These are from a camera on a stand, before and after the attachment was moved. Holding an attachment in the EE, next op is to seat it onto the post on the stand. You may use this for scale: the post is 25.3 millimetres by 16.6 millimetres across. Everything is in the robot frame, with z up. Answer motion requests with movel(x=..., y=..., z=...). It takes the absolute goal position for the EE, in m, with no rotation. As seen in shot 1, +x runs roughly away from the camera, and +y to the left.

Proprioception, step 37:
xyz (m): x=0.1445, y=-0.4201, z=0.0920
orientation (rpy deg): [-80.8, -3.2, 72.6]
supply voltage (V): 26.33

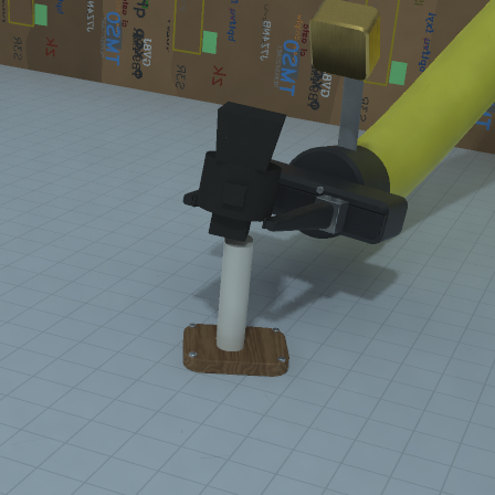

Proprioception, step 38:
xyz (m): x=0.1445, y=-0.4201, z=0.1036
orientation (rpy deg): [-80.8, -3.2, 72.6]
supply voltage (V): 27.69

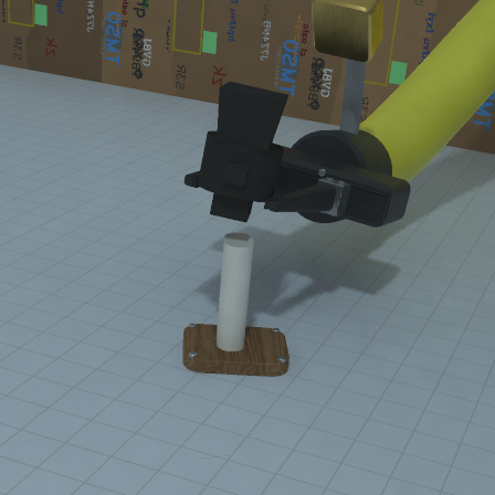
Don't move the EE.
movel(x=0.1445, y=-0.4201, z=0.1036)
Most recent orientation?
[-80.8, -3.2, 72.6]
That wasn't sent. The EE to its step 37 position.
movel(x=0.1445, y=-0.4201, z=0.0920)
